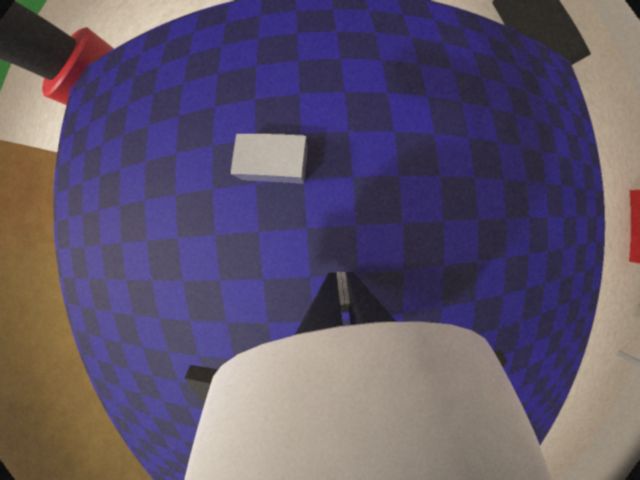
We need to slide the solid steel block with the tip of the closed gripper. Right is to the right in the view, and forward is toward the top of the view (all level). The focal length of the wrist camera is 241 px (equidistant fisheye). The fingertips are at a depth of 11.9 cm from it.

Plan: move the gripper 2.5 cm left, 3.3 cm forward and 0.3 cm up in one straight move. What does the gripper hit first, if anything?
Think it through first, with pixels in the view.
Path of the gripper's tip: [340, 276] to [288, 209]
Height above the table: 1.1 cm to 1.3 cm
Nothing is in the way.
Answer: Nothing

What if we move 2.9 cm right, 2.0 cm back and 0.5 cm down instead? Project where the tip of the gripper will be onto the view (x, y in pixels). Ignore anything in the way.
[391, 308]

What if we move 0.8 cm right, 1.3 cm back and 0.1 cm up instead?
[356, 301]
